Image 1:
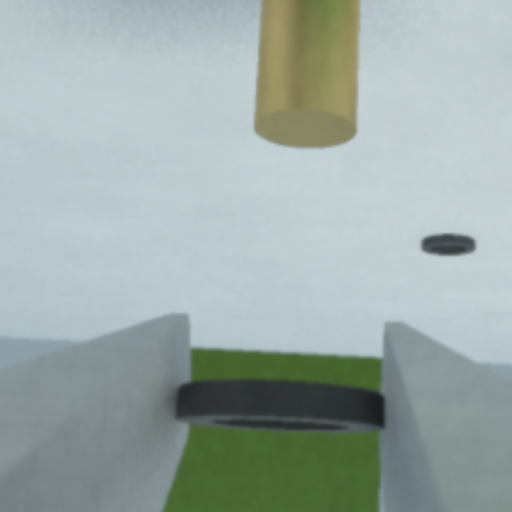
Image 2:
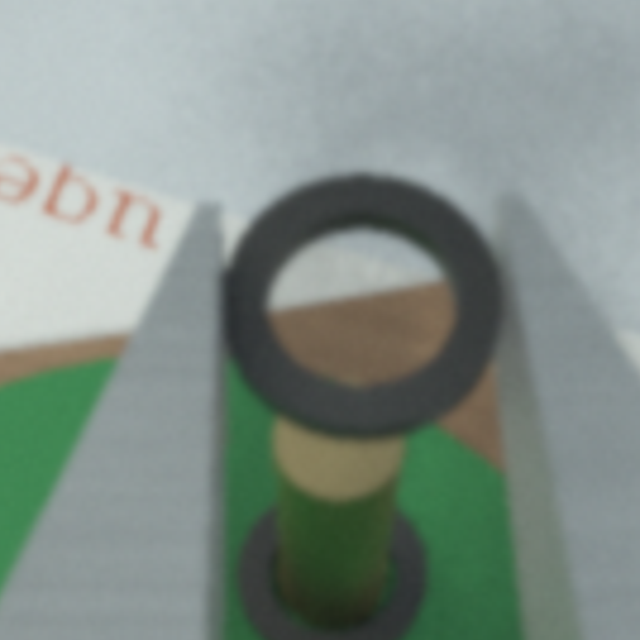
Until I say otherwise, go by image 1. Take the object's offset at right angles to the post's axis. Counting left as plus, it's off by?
1.5 mm
